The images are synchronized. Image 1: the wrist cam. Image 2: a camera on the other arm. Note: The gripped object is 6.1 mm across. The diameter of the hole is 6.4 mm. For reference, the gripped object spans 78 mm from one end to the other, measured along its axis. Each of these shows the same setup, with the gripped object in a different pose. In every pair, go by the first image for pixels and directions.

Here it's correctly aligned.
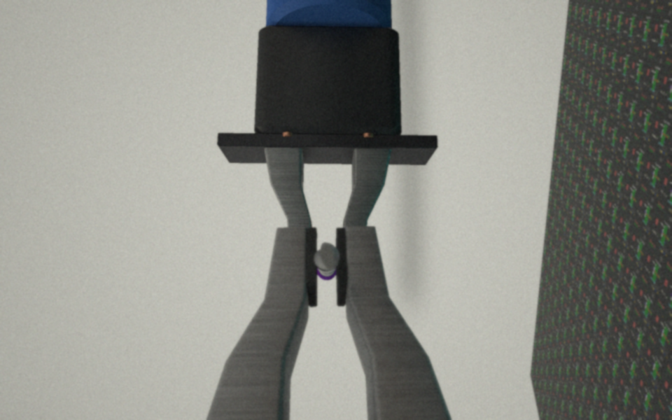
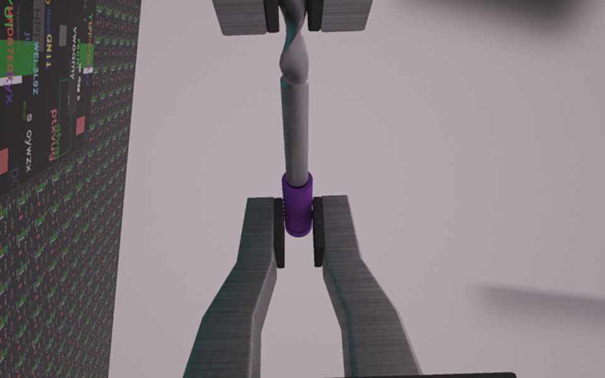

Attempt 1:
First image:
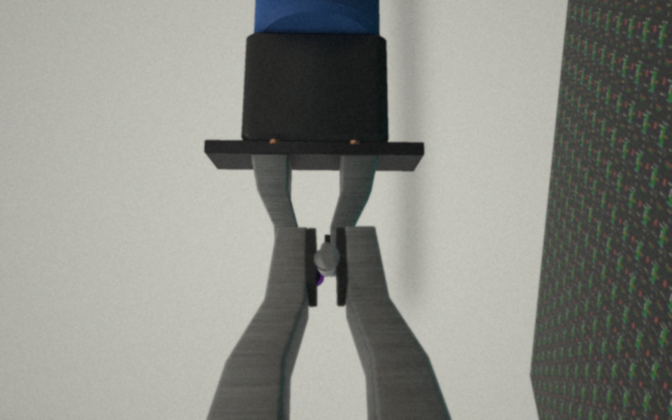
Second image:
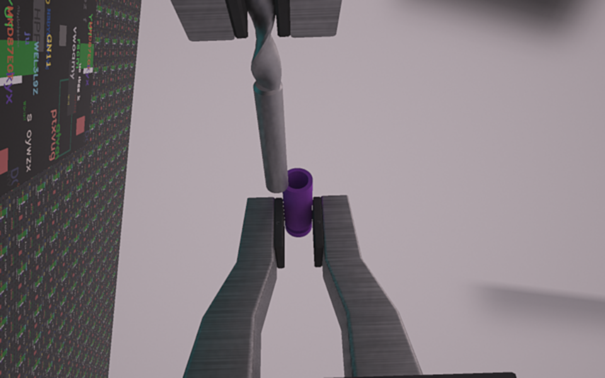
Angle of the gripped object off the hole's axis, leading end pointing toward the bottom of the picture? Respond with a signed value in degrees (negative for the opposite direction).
0
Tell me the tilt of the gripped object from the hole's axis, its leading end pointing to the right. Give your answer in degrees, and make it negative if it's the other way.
0
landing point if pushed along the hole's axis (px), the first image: (326, 268)

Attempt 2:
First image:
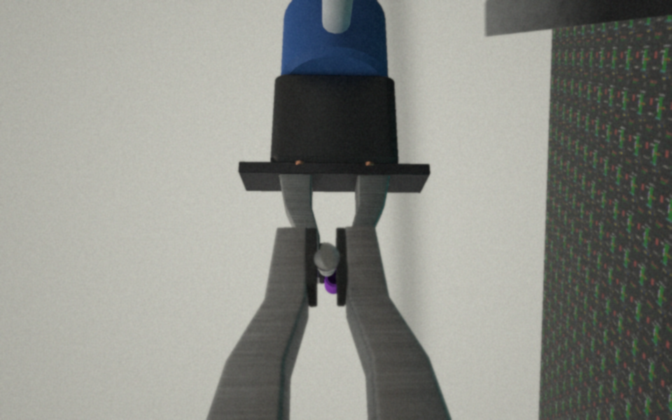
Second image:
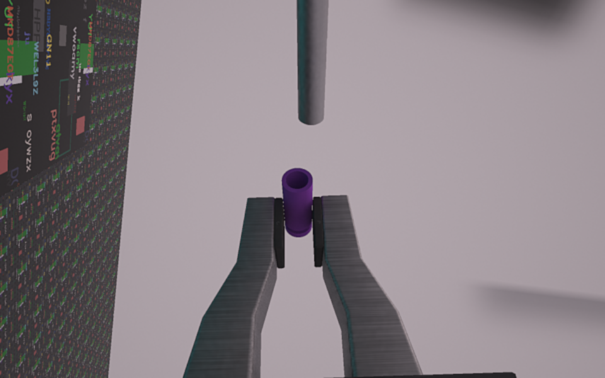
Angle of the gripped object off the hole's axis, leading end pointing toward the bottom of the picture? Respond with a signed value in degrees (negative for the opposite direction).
-8
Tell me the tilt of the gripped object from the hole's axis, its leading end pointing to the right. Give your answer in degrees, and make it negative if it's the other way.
0
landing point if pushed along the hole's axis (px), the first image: (326, 277)

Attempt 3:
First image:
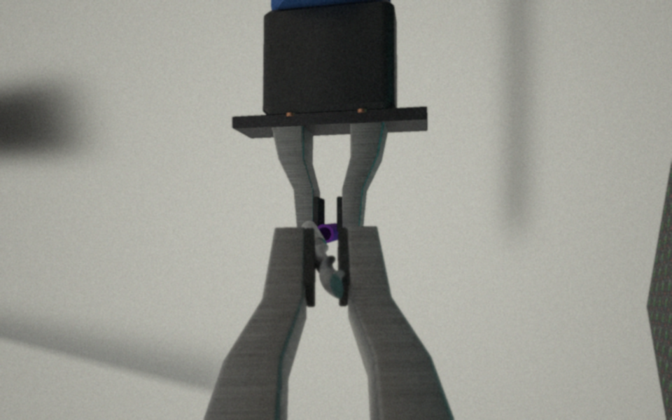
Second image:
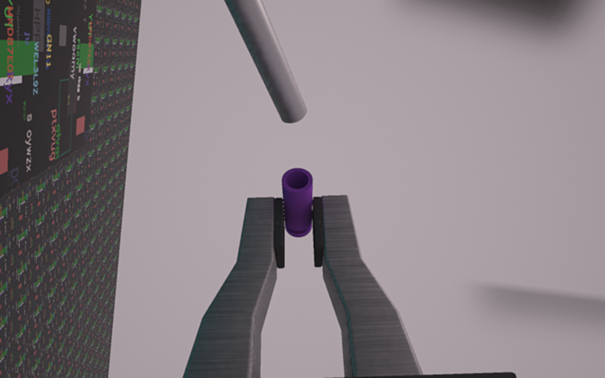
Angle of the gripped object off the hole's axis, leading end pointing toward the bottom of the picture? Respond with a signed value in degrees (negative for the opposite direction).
-8
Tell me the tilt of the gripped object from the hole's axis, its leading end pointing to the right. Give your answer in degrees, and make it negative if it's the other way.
-19
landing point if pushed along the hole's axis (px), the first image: (324, 226)
